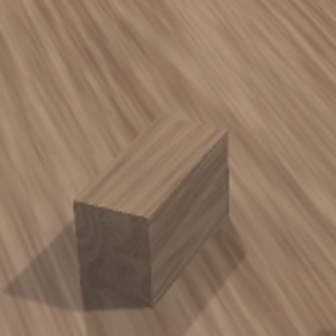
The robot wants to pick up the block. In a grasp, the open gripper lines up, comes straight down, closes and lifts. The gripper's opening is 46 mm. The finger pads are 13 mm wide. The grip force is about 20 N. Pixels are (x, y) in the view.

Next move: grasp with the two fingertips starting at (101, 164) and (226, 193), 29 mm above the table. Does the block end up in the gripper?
Yes
